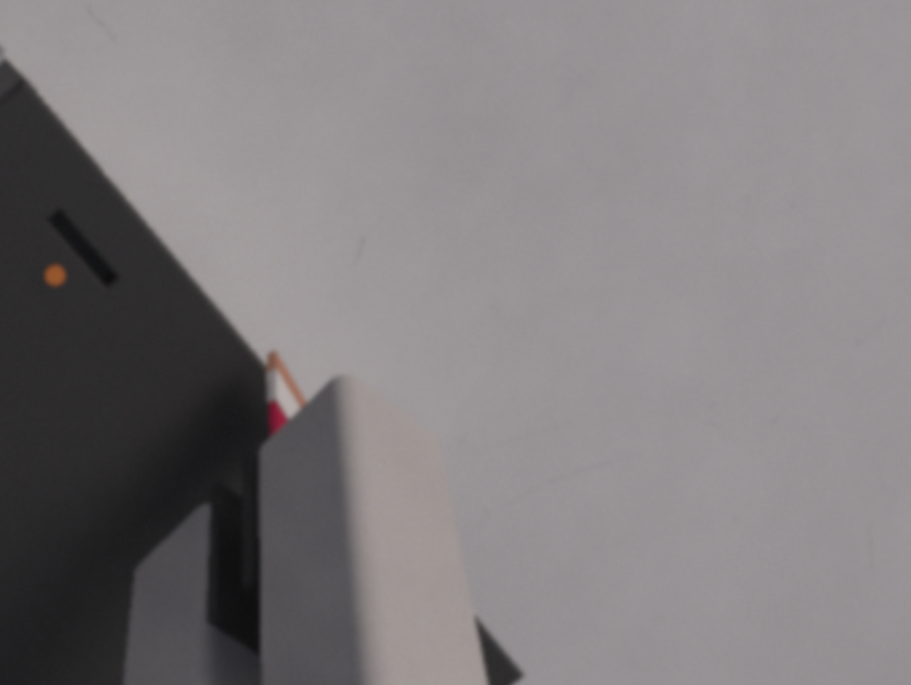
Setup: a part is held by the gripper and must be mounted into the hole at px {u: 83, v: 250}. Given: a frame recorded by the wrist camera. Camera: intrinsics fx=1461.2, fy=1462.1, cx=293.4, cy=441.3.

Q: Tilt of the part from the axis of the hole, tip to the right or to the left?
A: Right
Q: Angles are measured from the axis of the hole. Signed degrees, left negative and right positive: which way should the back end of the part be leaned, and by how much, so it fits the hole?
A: +15°
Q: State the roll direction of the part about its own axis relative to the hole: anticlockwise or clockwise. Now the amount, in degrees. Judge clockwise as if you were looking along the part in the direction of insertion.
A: 8 deg clockwise
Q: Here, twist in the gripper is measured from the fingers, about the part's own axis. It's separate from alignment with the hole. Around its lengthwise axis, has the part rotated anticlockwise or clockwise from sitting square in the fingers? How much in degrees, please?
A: 22 deg clockwise
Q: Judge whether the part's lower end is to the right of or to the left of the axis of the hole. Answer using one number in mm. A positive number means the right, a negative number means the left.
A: 22
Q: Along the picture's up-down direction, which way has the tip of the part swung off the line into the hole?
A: Upward
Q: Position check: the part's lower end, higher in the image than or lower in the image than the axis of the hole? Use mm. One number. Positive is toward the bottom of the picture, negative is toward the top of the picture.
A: 16
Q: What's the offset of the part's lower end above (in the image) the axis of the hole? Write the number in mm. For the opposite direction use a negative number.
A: -16
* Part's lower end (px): [290, 382]
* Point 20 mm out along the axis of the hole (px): [118, 300]
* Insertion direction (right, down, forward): [-0.29, -0.35, 0.89]
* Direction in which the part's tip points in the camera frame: [-0.03, -0.55, 0.83]
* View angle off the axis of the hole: 16 deg
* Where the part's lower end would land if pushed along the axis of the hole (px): [280, 372]
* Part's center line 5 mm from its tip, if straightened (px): [303, 397]
